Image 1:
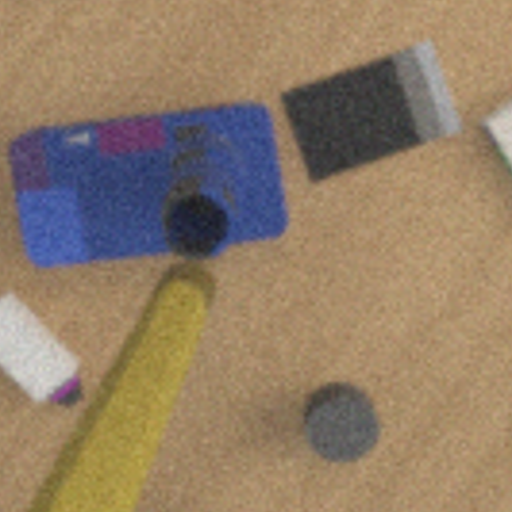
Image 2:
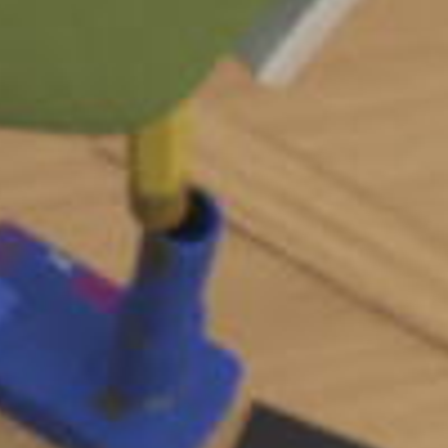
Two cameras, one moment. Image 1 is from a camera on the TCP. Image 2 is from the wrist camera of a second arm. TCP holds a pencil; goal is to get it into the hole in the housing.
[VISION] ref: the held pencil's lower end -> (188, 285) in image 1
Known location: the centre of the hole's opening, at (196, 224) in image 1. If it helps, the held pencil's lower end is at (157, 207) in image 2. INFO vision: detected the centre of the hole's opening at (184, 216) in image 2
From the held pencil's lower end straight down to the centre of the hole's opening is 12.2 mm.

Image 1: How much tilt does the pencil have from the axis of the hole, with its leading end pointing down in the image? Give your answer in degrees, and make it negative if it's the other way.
-3
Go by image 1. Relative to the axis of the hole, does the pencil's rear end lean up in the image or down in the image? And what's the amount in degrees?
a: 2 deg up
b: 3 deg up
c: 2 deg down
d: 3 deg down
d
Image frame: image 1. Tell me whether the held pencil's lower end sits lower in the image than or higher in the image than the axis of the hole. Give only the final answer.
lower
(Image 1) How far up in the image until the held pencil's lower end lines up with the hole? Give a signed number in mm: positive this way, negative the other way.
8
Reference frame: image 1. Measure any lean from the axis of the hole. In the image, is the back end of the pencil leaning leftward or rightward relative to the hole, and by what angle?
Leftward, 5°
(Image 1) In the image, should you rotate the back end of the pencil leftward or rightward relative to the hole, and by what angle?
Rightward, 5°
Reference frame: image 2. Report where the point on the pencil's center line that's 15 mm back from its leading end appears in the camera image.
(156, 158)
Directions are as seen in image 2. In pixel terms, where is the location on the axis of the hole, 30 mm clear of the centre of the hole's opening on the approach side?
(207, 121)
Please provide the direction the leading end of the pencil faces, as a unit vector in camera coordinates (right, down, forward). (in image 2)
[0.08, 0.49, 0.87]
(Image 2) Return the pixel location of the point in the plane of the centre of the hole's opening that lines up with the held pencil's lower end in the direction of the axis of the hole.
(149, 243)
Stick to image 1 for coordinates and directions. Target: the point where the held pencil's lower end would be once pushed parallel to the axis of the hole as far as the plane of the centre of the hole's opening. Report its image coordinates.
(191, 268)
